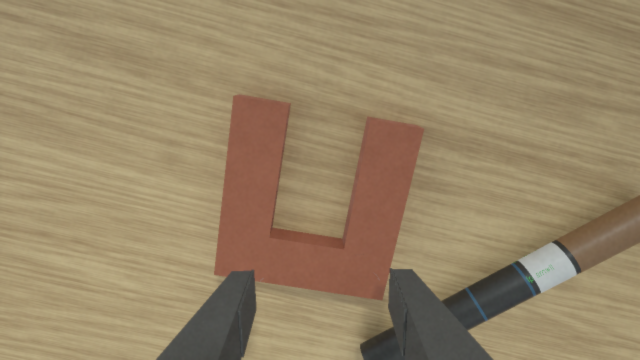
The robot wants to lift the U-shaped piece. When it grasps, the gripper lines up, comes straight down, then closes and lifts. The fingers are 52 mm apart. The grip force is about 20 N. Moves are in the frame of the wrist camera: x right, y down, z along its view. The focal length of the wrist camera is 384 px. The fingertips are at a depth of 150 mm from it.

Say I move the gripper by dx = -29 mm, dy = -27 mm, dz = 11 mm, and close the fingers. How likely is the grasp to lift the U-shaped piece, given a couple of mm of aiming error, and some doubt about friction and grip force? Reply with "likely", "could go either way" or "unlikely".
likely
